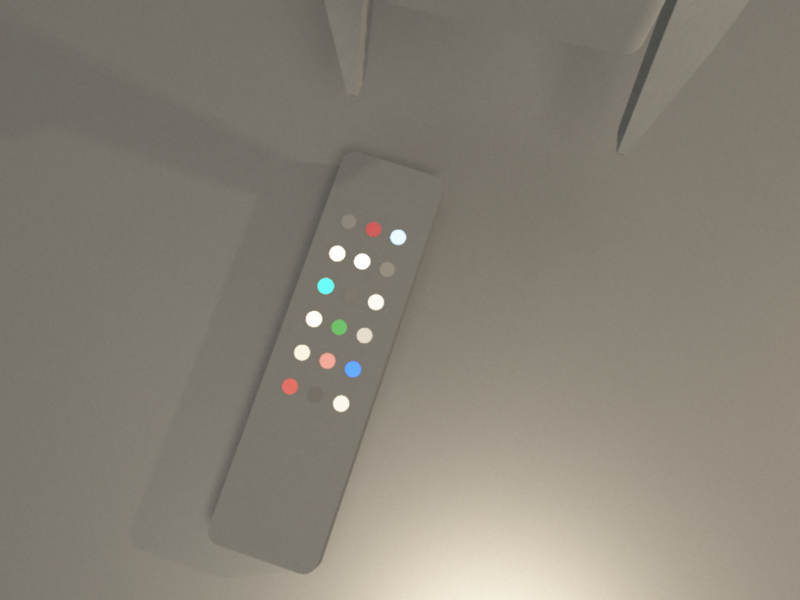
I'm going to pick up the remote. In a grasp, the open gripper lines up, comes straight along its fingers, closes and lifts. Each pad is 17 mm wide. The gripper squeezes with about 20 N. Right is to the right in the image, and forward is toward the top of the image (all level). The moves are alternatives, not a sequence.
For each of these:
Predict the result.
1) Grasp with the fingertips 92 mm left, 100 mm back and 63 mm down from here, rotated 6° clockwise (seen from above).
It's held firmly, and lifts cleanly.
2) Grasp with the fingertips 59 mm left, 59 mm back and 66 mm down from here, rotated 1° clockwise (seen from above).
It's held firmly, and lifts cleanly.
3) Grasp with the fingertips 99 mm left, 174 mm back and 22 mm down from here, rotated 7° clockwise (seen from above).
The fingers miss it, and close on air.
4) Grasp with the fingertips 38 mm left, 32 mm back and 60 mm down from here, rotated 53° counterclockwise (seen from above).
A finger hits the remote on the way in.
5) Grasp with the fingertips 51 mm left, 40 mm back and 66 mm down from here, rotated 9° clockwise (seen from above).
It's held firmly, and lifts cleanly.
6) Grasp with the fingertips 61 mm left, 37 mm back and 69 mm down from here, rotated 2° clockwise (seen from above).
It's held firmly, and lifts cleanly.
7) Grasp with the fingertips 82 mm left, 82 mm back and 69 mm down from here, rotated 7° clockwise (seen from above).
It's held firmly, and lifts cleanly.
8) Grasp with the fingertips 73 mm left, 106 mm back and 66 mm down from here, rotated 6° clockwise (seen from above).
It's held firmly, and lifts cleanly.
